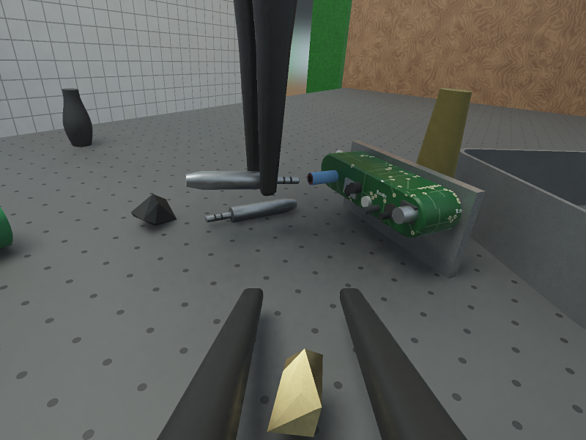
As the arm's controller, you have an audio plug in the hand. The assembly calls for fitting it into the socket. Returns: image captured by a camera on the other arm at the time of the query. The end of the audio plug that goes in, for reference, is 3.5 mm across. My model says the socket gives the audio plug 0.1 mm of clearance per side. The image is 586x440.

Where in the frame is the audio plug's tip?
(298, 180)
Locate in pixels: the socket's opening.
(310, 179)
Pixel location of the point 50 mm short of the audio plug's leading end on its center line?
(194, 180)
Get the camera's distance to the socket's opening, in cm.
17.3 cm
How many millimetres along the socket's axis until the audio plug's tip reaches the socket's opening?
6.6 mm
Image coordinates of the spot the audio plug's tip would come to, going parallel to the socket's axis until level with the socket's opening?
(310, 179)
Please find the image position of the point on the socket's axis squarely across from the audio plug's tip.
(298, 180)
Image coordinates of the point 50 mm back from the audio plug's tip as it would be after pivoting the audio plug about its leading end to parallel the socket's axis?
(197, 192)
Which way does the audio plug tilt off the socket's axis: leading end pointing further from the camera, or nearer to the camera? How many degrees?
nearer, 6°
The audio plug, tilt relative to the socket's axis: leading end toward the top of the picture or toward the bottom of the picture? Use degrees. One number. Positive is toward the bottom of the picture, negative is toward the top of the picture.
+6
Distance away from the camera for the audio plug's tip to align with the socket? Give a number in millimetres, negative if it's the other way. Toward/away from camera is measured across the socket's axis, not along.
+0.1
